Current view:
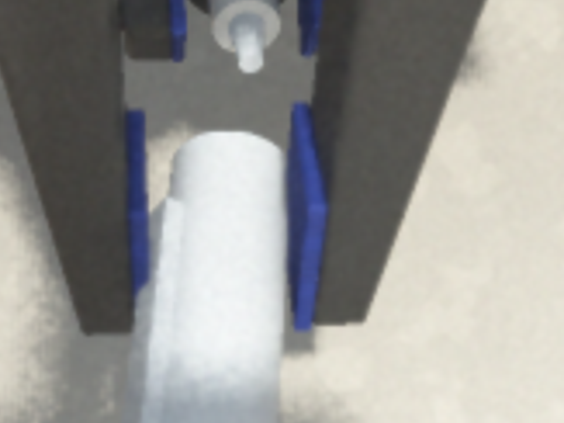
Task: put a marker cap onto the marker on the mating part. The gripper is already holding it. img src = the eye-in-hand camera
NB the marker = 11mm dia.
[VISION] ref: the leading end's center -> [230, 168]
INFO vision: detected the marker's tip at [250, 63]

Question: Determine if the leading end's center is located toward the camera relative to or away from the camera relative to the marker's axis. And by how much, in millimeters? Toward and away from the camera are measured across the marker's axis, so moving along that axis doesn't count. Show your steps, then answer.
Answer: Leading end at [230, 168], marker at [250, 63]
Gap along the axis ≈ 21.1 mm
Pushed straight on, it lands at [219, 59]
Its miss has a component of 8.1 px toward the camera
Scale that way ≈ 5.31 px/mm
Offset = 8.1 / 5.31 = 1.5 mm
Final answer: 1.5 mm toward
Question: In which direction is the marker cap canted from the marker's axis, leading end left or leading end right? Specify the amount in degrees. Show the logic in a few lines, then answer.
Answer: Leading end at [230, 168]
30 mm back along its center line: [214, 368]
If it were straight, that would be at [248, 356]
The difference has a component of 36.0 px left
At about 8.55 px/mm, that's 36.0 / 8.55 = 4.2 mm
Its rear end leans asin(4.2 / 30) = 8° that way, so its leading end points right
Final answer: 8° right
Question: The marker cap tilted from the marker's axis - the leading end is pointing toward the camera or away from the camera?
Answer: Toward
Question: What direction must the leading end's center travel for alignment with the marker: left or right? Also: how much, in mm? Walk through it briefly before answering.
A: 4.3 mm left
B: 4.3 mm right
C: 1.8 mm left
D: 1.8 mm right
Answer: Leading end at [230, 168], marker at [250, 63]
Gap along the axis ≈ 21.1 mm
Pushed straight on, it lands at [219, 59]
Its miss has a component of 30.3 px left
Scale that way ≈ 7.04 px/mm
Offset = 30.3 / 7.04 = 4.3 mm
Final answer: B
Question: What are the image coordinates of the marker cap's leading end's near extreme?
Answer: [224, 129]
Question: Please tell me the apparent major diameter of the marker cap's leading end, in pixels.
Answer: 118
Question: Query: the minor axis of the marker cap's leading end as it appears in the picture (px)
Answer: 74
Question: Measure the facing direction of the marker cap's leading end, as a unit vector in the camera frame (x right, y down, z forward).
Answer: [0.10, -0.84, 0.53]
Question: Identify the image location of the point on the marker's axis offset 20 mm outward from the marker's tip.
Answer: [263, 165]
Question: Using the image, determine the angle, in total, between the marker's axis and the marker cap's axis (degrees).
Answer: 9
